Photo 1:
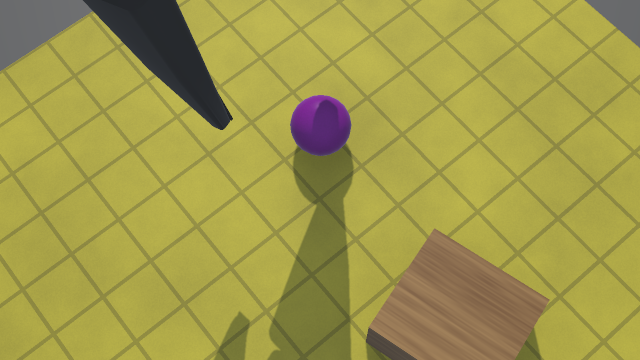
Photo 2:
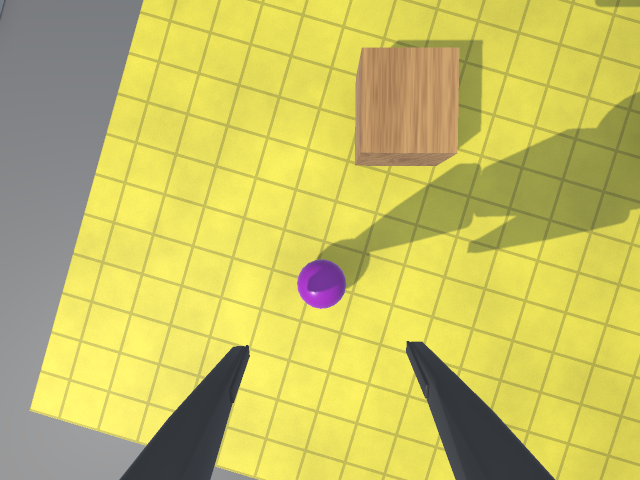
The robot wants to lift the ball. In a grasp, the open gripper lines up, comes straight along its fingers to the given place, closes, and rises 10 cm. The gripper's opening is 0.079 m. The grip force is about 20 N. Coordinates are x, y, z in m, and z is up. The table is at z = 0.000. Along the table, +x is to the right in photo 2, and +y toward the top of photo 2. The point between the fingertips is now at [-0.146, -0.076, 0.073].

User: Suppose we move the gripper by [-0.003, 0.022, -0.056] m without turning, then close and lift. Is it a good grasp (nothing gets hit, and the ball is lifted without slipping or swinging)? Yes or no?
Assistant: Yes

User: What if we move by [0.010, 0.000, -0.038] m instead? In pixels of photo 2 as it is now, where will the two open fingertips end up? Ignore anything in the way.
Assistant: [279, 328] and [406, 325]

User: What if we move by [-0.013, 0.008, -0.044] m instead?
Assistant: [245, 313] and [368, 309]
